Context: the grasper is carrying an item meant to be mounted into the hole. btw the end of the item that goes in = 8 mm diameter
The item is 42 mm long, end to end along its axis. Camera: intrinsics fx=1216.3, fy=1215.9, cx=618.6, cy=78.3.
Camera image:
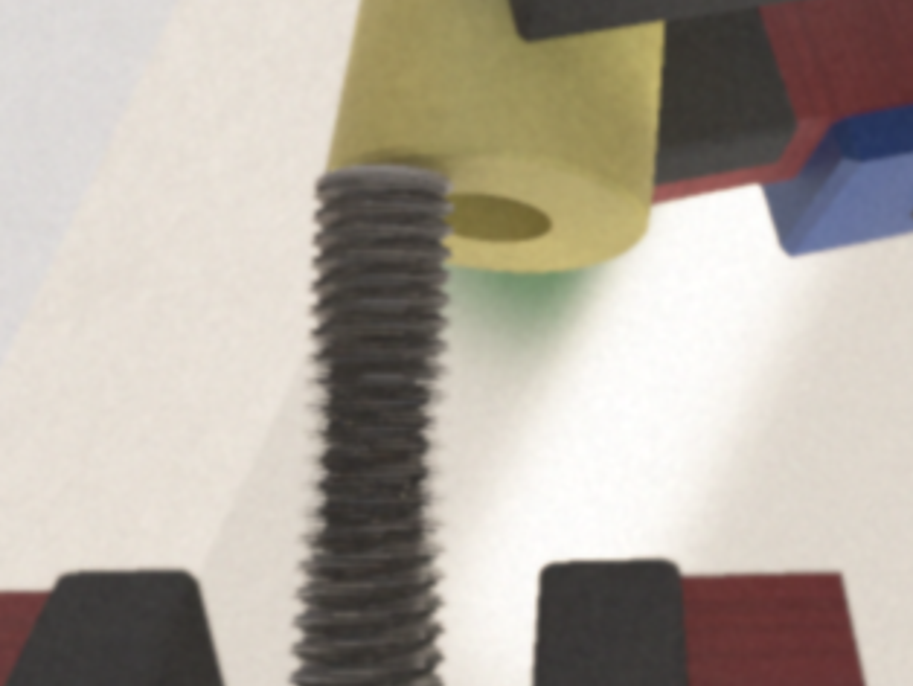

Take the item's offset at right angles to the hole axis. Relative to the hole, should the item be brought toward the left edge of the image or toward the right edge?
It should be brought toward the right edge.

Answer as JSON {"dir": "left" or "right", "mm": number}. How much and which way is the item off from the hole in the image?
{"dir": "left", "mm": 6.2}

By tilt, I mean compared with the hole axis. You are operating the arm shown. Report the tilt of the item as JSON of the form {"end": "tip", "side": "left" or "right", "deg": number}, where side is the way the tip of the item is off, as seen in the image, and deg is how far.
{"end": "tip", "side": "left", "deg": 7}

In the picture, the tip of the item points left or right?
left

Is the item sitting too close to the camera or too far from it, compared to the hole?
Too close

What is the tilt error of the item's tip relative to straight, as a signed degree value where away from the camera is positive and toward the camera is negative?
-9°

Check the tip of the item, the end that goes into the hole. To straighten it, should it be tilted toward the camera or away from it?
Away from it
